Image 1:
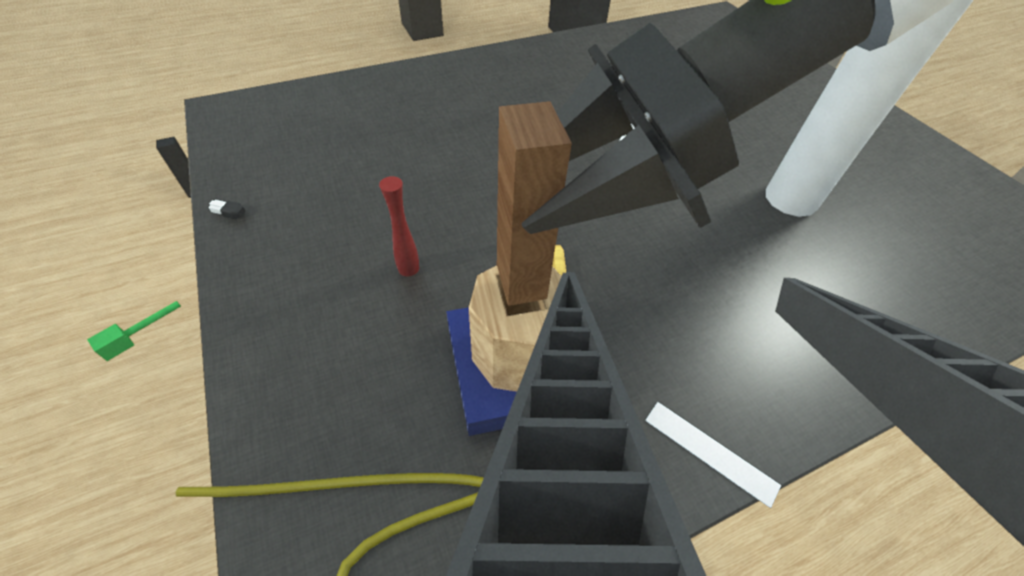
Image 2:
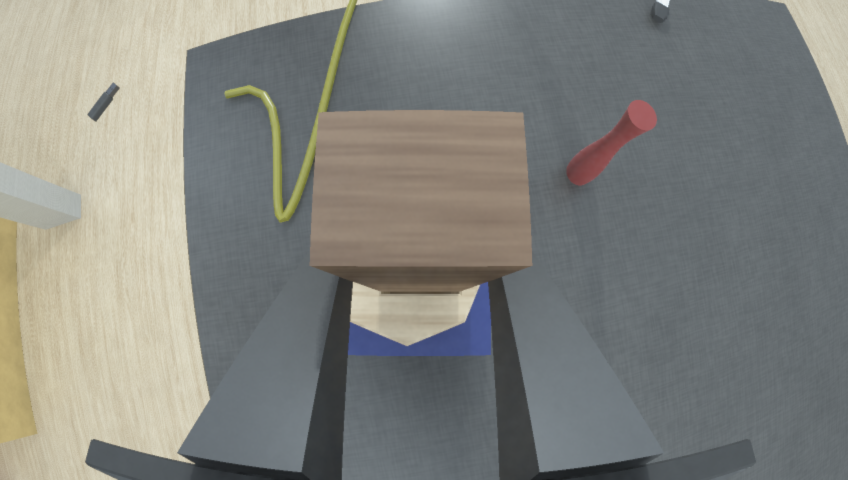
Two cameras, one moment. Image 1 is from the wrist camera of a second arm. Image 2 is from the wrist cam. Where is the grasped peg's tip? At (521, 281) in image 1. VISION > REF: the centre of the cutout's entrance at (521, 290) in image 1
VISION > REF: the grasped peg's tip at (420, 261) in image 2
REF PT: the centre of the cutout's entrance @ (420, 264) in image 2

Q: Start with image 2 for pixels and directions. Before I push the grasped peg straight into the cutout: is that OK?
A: Yes. It's lined up and straight, so push it straight in.
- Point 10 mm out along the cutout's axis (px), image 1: (521, 282)
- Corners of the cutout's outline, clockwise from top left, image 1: (496, 274), (533, 268), (547, 308), (507, 315)
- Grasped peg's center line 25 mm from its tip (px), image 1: (523, 257)
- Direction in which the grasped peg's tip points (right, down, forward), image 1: [-0.03, 0.61, 0.79]
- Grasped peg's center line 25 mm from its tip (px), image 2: (420, 254)
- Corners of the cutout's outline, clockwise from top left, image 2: (381, 235), (459, 235), (459, 293), (381, 293)
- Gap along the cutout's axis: 10.7 mm
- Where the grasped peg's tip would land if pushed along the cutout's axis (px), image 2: (420, 263)
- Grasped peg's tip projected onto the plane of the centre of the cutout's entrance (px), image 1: (520, 291)
